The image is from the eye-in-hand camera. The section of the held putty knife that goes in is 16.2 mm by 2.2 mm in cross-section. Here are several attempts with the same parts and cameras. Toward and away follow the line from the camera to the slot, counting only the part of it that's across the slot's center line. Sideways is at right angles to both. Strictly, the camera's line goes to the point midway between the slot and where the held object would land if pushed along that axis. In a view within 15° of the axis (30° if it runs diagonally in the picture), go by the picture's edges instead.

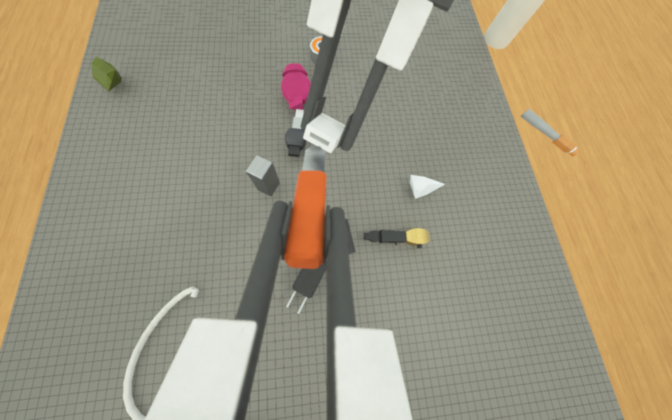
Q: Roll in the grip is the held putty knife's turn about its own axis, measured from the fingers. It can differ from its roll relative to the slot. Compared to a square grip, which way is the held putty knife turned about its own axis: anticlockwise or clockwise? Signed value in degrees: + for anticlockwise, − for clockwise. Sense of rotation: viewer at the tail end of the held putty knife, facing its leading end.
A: 5.5
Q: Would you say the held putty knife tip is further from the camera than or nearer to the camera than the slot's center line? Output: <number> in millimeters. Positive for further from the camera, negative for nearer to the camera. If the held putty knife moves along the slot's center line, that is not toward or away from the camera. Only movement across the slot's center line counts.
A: 5
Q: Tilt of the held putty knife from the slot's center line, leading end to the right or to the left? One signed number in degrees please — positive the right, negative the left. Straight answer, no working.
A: -19.1
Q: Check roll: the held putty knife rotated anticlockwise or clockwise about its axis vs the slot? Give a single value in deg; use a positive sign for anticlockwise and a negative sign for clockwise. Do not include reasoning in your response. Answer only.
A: 17.2
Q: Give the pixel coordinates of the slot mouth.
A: (319, 139)
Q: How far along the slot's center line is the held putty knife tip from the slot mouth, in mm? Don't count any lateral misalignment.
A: 3 mm

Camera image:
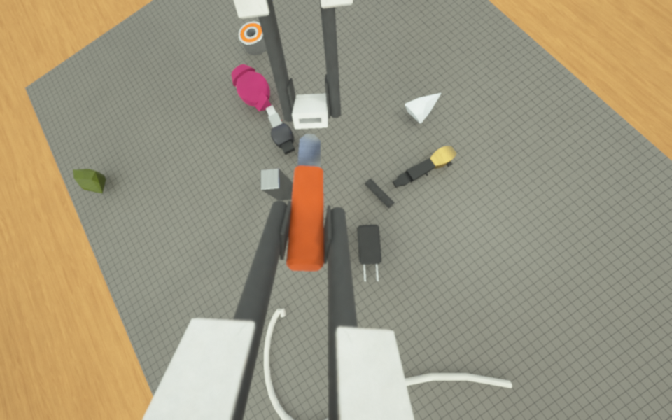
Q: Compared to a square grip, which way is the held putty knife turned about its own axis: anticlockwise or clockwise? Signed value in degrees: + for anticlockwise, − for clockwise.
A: 0.7
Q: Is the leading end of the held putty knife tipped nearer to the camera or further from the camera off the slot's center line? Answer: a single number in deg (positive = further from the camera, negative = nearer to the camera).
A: -4.8
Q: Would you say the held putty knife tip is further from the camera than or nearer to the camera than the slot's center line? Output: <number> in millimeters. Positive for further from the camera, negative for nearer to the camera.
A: 6
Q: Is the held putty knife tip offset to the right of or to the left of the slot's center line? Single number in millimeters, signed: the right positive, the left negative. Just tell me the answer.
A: 1
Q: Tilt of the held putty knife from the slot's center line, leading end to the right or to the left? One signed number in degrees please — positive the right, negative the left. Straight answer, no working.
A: -2.1
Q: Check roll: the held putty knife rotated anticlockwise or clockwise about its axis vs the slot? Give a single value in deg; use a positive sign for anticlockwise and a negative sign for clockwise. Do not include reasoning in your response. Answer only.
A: -10.1
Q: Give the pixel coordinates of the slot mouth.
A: (310, 120)
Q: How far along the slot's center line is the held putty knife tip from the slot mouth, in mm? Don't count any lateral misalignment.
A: 10 mm

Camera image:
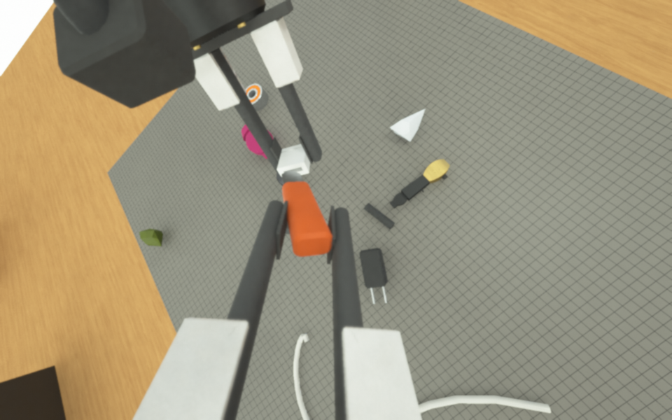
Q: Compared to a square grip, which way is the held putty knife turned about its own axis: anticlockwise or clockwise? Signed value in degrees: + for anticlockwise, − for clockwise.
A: 3.9
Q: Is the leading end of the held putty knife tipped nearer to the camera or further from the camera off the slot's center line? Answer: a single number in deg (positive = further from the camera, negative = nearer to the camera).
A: 22.5
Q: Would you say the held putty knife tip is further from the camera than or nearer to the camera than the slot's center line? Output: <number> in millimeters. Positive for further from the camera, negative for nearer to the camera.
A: -4
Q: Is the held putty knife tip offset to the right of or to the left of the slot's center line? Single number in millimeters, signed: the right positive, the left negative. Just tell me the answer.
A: -3
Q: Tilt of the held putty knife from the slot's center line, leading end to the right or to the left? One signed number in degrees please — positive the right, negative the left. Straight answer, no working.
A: -9.8
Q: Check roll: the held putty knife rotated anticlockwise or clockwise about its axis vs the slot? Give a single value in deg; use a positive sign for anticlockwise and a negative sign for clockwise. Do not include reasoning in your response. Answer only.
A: -23.9
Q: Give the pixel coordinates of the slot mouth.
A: (293, 171)
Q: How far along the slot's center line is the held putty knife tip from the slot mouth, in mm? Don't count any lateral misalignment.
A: 7 mm

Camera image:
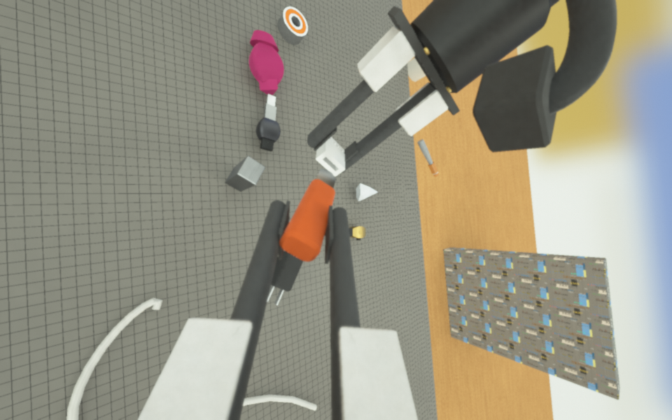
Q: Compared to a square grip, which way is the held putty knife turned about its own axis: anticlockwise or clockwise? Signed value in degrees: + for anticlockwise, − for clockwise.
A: -24.8
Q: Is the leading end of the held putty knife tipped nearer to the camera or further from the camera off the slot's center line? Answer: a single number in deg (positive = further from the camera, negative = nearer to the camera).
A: 17.7
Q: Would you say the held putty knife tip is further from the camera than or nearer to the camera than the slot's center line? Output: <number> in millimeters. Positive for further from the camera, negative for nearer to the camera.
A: 1
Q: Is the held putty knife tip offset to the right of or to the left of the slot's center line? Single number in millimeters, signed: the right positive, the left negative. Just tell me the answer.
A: -1
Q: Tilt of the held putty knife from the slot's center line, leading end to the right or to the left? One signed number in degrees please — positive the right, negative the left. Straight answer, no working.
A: 7.0
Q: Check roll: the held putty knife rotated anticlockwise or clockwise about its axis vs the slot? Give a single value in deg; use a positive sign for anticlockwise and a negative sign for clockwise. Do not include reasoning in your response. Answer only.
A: 16.2
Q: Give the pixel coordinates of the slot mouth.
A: (330, 164)
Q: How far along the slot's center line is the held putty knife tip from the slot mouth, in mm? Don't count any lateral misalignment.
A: 9 mm

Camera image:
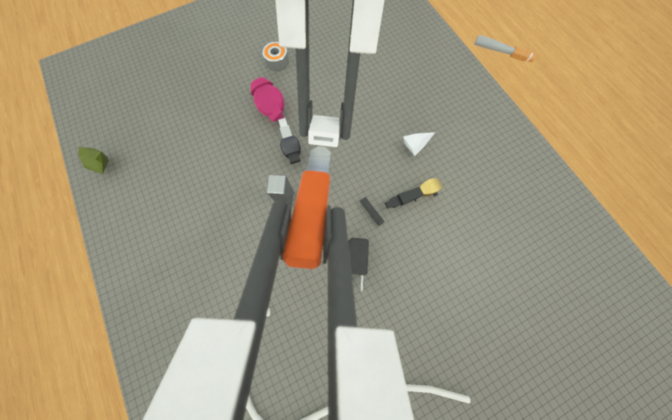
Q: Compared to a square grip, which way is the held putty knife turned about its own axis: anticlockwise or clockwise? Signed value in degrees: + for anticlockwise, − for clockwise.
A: 4.8
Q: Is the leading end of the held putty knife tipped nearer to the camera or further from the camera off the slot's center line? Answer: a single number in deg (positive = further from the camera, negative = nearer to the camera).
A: -0.2
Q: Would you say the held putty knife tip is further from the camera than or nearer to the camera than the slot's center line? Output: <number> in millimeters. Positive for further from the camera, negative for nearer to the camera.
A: -4
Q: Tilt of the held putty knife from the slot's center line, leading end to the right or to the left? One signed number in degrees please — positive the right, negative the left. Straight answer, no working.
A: 0.7
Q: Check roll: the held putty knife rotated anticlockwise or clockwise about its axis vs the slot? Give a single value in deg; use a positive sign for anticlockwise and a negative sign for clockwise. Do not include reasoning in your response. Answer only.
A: 2.0
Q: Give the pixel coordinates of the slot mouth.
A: (323, 139)
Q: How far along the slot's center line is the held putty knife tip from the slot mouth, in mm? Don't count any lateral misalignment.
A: 21 mm

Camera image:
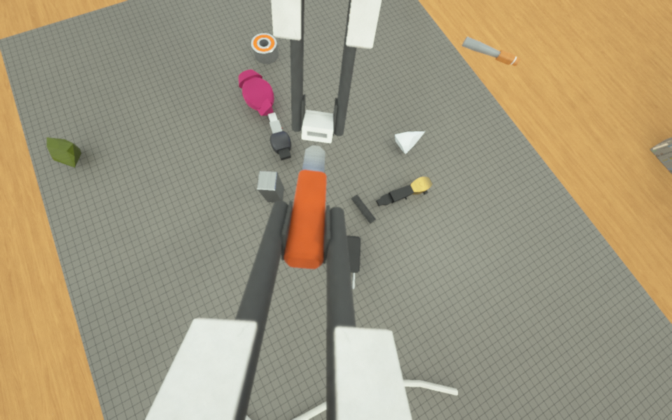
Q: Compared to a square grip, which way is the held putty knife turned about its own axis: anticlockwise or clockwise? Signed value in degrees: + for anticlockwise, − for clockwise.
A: 0.0
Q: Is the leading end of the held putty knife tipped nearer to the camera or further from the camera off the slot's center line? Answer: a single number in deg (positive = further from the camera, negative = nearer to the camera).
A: 0.0
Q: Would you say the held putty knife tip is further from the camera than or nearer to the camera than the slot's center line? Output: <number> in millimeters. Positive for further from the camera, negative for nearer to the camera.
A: 0
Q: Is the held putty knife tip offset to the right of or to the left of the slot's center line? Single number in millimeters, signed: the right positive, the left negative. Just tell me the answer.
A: 0
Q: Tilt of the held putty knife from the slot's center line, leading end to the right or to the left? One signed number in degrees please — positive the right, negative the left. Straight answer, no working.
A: 0.0
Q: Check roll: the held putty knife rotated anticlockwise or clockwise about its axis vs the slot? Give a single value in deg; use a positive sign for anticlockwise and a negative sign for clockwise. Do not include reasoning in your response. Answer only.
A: 0.0
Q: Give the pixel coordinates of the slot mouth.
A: (317, 134)
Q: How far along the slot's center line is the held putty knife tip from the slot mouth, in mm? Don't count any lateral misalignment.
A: 19 mm

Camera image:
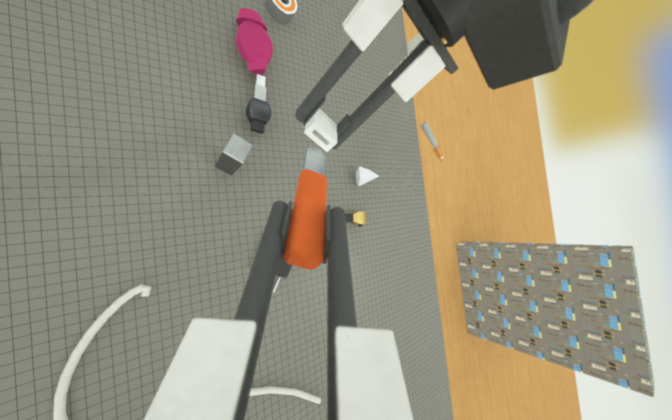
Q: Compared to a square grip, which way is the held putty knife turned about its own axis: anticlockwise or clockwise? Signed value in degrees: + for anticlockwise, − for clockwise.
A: -19.4
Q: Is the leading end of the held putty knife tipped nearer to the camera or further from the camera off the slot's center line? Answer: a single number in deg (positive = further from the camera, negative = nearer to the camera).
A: 1.4
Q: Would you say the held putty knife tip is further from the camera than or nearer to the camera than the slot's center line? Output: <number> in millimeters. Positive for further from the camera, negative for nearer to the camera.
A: 4
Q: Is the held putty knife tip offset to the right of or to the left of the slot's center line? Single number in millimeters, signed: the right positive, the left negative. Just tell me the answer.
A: -3
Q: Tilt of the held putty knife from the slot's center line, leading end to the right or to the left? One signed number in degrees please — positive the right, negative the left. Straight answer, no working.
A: 0.4
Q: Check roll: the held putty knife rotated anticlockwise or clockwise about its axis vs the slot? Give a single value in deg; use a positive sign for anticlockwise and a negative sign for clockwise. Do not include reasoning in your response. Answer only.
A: 17.0
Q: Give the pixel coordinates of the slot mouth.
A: (320, 137)
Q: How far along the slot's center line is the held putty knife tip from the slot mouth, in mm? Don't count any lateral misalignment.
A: 11 mm
